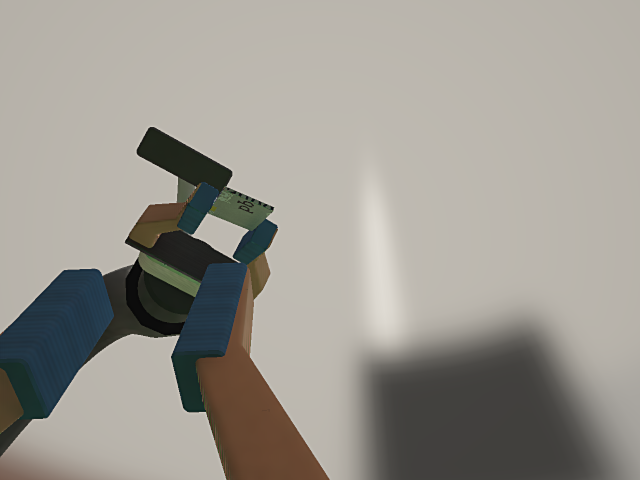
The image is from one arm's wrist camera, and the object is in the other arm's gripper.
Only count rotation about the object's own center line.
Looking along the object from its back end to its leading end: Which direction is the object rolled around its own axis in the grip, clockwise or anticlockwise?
clockwise
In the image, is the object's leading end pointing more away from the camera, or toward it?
toward
